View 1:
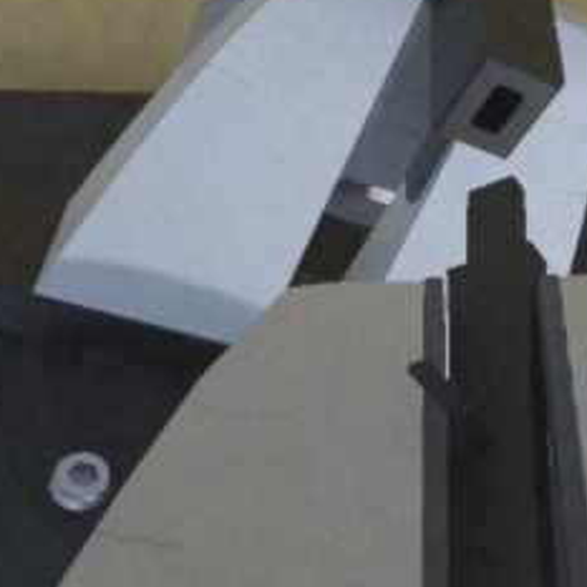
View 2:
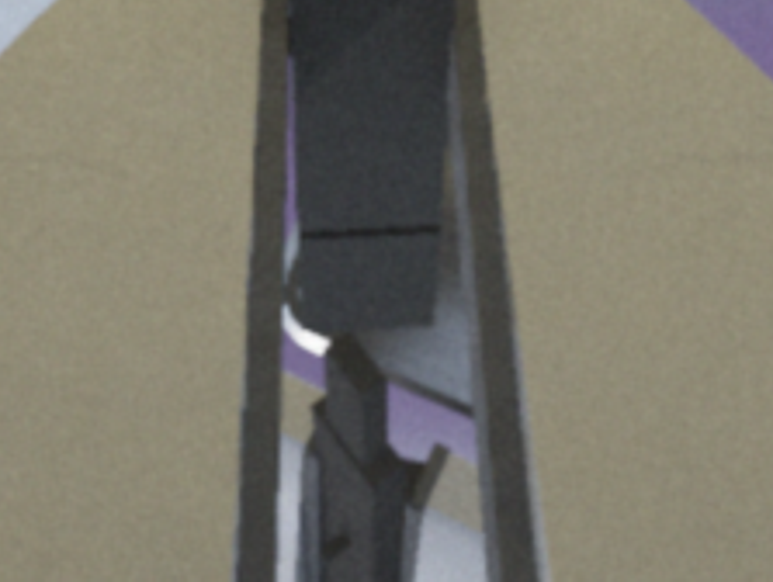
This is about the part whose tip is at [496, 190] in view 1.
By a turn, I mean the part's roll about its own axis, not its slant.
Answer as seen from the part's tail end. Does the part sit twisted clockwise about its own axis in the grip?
no

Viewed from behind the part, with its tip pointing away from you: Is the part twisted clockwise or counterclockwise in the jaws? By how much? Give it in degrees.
28° counterclockwise

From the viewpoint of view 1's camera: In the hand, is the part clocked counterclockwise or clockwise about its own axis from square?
counterclockwise

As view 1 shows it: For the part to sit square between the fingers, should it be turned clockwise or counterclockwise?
clockwise
